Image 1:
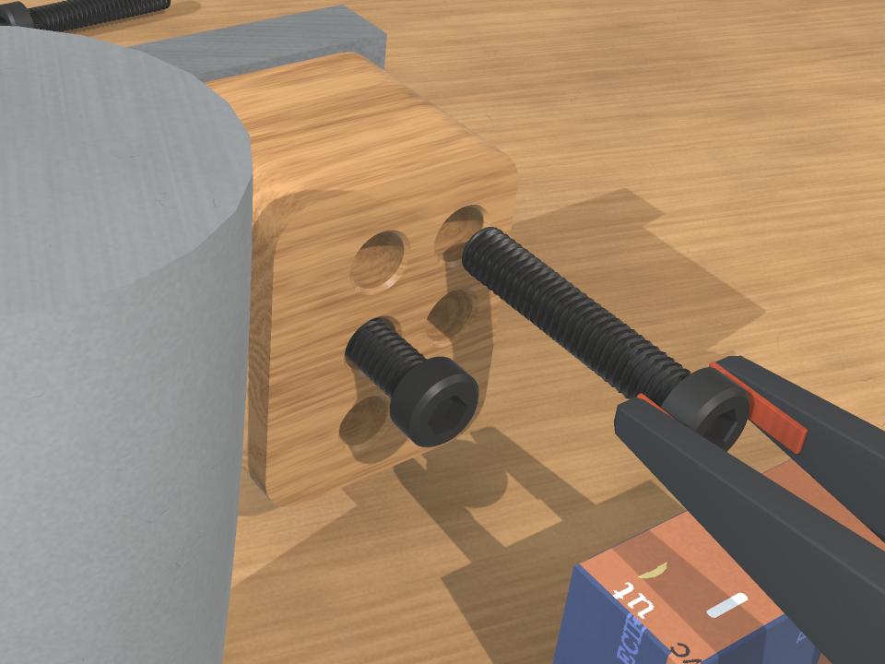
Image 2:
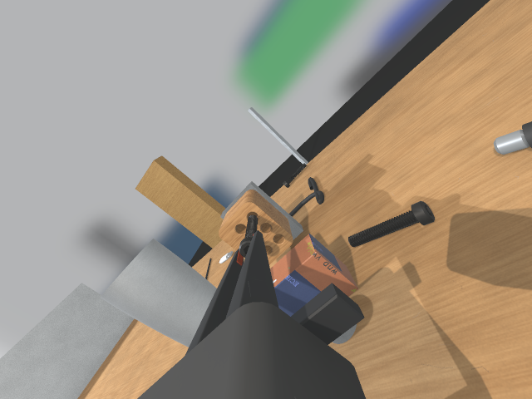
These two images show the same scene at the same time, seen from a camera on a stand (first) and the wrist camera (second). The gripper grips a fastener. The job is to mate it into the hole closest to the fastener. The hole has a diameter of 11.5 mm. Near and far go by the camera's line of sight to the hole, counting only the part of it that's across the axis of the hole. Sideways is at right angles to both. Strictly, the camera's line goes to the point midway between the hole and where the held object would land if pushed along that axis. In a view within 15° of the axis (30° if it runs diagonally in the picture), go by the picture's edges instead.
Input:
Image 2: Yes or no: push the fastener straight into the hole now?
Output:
Yes. It's lined up and straight, so push it straight in.

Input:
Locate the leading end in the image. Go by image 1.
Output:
(481, 249)

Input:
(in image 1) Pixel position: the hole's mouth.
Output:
(462, 236)

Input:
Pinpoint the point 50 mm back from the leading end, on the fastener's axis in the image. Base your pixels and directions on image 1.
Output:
(673, 397)

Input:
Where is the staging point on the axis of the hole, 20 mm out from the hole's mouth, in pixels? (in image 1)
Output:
(531, 290)

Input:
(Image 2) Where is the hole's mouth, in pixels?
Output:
(252, 217)

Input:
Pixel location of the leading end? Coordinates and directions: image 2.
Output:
(252, 219)

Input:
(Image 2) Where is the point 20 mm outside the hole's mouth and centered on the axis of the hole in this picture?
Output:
(251, 225)

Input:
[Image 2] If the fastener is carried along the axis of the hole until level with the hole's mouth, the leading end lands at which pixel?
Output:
(253, 217)

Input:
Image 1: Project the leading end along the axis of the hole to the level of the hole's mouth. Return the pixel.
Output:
(464, 235)
